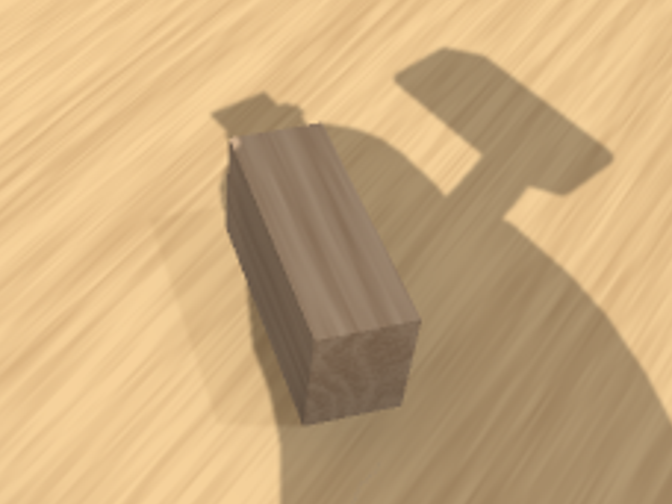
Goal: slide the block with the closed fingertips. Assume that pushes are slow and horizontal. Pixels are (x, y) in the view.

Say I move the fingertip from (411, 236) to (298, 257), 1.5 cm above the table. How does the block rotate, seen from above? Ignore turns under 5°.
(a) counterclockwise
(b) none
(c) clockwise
a
